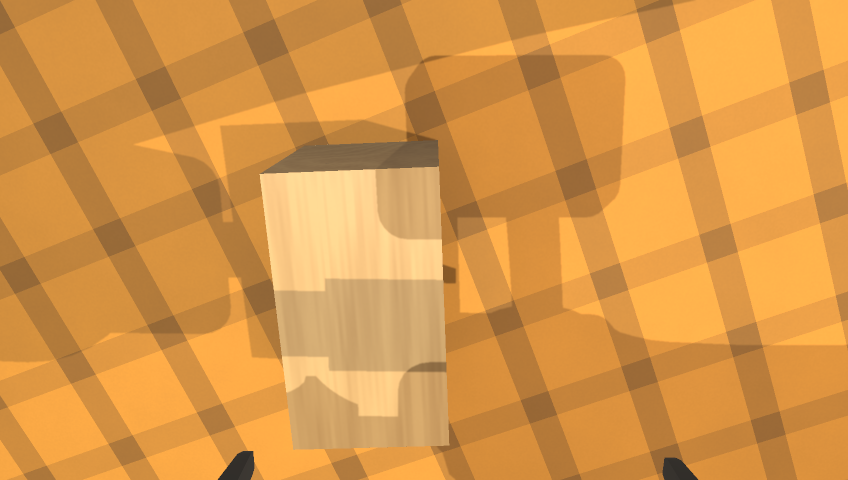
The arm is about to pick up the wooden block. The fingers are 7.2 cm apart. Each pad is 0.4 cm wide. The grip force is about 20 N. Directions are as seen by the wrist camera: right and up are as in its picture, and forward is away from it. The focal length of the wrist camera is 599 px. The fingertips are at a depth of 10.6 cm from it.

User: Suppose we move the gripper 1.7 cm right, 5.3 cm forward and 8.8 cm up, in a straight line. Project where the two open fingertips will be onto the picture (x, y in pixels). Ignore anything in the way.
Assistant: (376, 56) and (648, 58)

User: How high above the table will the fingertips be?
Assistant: 0.6 cm

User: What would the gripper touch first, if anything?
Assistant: The wooden block

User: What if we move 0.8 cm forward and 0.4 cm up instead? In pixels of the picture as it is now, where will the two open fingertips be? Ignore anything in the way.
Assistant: (265, 421) and (646, 427)

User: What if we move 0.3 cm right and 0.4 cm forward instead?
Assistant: (277, 449) and (672, 454)

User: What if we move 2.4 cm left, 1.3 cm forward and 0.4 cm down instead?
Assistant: (148, 454) and (512, 459)

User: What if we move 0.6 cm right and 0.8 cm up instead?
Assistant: (289, 412) and (699, 418)

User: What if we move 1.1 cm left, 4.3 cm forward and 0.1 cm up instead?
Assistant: (257, 392) and (547, 396)

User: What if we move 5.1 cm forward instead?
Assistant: (308, 388) and (585, 392)
